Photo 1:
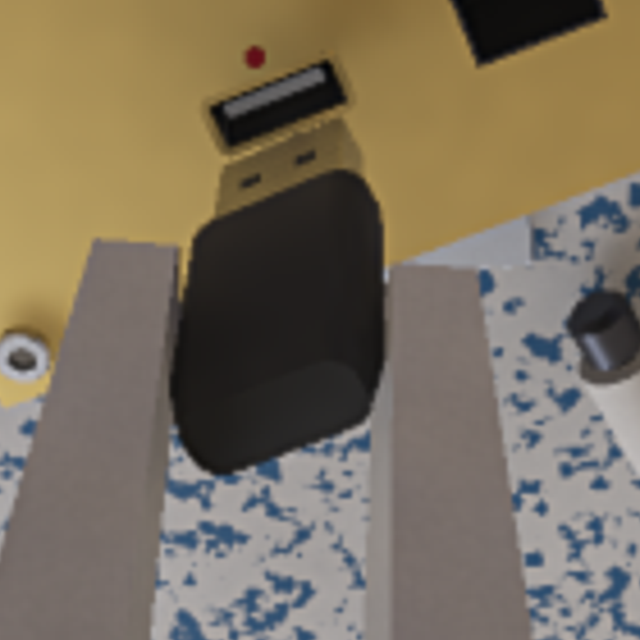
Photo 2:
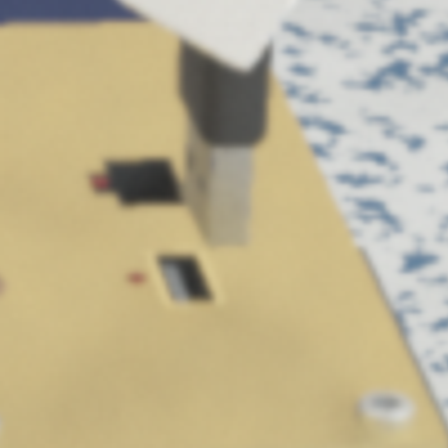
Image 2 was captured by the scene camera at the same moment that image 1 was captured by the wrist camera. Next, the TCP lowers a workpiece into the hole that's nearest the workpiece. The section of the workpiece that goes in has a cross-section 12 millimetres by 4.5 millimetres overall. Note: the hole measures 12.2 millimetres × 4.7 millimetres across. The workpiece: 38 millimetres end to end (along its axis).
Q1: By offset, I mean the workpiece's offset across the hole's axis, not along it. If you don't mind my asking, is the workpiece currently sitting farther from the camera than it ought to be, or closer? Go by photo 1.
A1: farther
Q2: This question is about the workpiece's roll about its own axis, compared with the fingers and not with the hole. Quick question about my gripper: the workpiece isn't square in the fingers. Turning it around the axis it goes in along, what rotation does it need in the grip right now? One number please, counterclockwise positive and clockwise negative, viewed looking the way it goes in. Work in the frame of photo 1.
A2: -31°
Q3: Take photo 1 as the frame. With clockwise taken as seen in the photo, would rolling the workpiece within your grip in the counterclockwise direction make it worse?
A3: Yes
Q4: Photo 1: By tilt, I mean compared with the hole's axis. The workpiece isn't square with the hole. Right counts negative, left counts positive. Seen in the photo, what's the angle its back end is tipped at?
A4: 2°
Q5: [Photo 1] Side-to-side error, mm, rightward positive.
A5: 1.3 mm
